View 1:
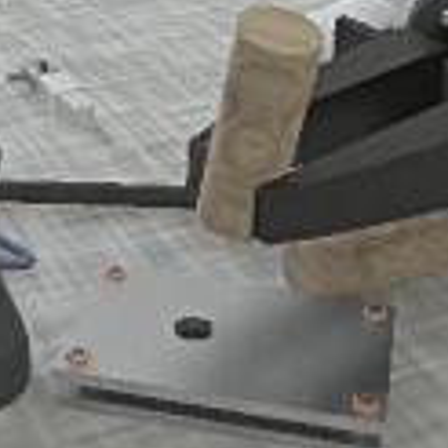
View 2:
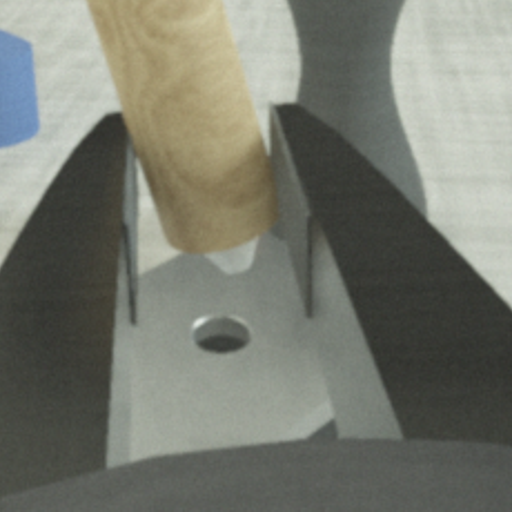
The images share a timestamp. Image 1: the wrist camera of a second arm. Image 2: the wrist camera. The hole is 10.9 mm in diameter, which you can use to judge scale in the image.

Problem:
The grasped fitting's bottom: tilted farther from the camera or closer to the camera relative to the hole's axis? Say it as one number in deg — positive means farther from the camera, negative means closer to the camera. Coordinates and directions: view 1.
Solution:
11

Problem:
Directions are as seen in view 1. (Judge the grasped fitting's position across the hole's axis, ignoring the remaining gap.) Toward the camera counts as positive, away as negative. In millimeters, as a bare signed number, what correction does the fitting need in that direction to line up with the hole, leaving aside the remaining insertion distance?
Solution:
10.3

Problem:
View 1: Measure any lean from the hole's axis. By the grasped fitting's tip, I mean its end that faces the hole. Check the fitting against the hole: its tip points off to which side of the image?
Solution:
Left

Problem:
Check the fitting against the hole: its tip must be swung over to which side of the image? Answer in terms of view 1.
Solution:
Right
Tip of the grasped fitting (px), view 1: x=228, y=239
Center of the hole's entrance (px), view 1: x=193, y=328
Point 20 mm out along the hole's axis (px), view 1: x=196, y=266
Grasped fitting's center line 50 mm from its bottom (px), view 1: x=267, y=85
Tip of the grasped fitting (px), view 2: x=237, y=264
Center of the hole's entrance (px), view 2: x=221, y=333
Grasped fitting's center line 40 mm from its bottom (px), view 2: x=168, y=44
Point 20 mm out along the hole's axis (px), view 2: x=216, y=237
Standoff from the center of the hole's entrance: 22.4 mm
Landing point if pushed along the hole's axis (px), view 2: x=241, y=379
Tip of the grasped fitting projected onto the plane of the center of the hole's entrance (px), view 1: x=224, y=307
